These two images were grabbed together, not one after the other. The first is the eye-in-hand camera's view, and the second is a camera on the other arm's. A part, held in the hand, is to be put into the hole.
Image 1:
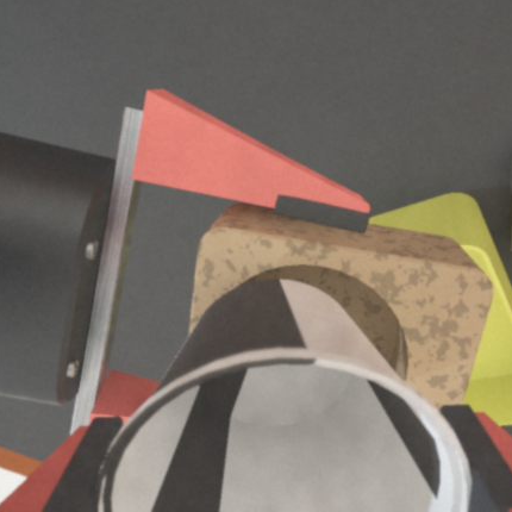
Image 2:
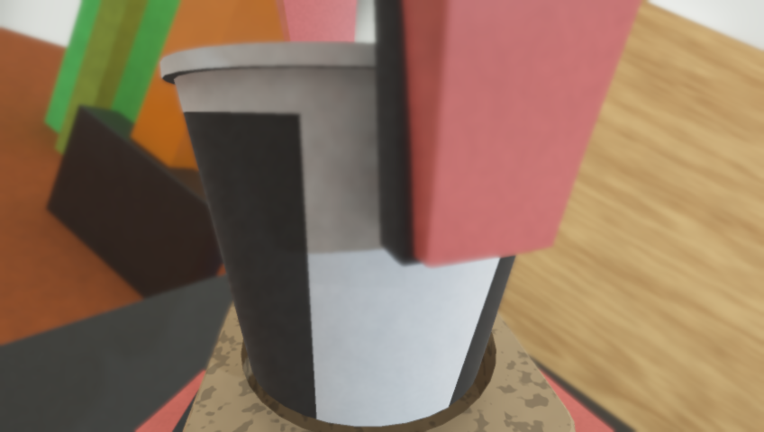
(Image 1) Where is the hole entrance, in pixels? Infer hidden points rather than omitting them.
(303, 361)

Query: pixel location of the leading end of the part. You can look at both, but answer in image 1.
(274, 357)

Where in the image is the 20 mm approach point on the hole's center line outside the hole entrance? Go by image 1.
(300, 406)

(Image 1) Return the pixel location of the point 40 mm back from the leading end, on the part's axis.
(282, 477)

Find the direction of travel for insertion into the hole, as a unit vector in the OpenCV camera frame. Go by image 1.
[0.09, -0.27, 0.96]

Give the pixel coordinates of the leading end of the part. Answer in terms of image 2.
(365, 342)

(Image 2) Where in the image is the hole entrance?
(369, 329)

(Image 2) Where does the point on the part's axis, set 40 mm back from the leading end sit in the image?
(371, 137)

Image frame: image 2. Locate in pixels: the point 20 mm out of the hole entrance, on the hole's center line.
(369, 248)

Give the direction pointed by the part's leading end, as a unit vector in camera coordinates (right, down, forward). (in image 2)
[-0.03, 0.97, 0.25]

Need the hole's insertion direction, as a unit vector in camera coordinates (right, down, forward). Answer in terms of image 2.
[-0.01, 0.93, 0.38]

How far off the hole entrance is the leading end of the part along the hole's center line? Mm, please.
3.2 mm

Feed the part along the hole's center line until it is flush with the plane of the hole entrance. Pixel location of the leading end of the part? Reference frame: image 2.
(365, 355)

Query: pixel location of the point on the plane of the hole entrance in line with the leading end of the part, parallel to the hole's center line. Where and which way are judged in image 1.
(275, 350)

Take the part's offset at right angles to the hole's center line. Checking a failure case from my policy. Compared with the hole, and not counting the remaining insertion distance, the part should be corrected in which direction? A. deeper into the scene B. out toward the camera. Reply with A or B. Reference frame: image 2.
A

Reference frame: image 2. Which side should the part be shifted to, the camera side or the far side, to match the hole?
The far side, 8.0 mm.

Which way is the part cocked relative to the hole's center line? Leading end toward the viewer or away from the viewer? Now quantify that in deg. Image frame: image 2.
Toward, 8°

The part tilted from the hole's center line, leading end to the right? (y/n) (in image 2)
No

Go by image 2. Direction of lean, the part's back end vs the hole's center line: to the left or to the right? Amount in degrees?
Right, 2°

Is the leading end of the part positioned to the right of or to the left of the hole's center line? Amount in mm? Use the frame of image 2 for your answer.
Left, 0.8 mm

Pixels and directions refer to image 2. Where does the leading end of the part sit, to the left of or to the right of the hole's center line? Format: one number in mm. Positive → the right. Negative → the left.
-0.8

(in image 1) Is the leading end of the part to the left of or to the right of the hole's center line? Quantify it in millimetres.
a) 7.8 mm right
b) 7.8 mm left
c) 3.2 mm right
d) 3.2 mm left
b

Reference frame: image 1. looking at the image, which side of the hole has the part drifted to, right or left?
left
